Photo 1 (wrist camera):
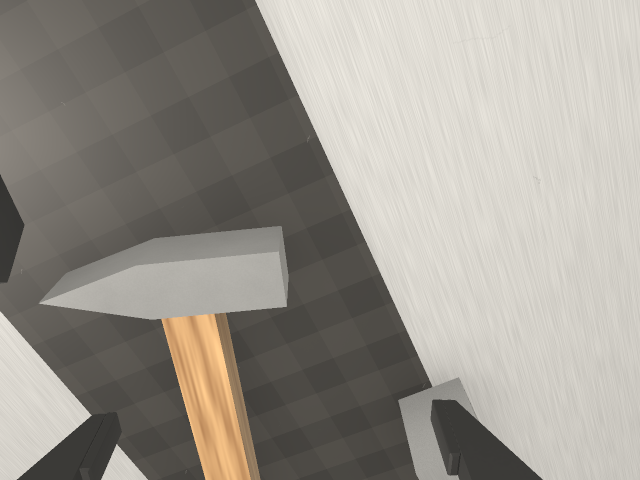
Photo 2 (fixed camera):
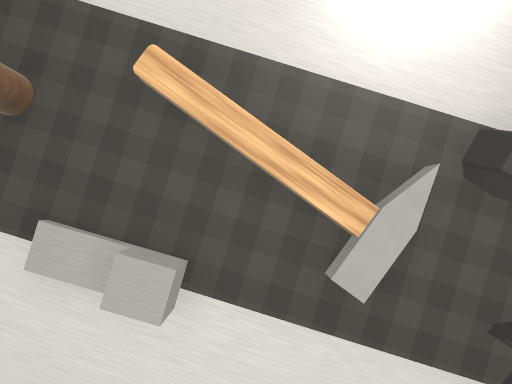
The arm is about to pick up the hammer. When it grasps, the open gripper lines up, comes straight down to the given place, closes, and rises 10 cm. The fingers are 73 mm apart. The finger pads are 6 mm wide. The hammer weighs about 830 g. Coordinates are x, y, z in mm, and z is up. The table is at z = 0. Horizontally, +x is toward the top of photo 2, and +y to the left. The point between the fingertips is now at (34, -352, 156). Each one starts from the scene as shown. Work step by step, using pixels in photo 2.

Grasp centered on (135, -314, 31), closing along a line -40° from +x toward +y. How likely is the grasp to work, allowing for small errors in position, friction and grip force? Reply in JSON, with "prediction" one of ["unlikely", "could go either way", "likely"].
Open fingertips: (296, 229) and (357, 157)
Their height above the table: 31 mm
Way in: clear.
Between the pads: nothing. They close 7 mm short of it.
Answer: {"prediction": "unlikely"}

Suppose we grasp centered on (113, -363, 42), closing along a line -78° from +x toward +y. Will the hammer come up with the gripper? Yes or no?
Open fingertips: (347, 233) and (442, 212)
Their height above the table: 42 mm
Way in: clear.
Between the pads: nothing. They close 11 mm short of it.
Answer: No
